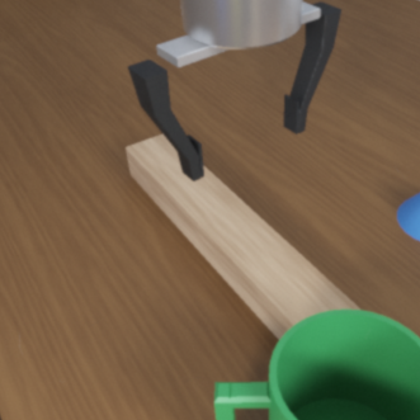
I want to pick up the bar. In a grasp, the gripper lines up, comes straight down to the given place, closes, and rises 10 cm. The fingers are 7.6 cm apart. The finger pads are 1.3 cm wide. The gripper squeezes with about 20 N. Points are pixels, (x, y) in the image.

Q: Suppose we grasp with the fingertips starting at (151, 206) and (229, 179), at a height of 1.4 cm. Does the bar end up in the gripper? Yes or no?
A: Yes
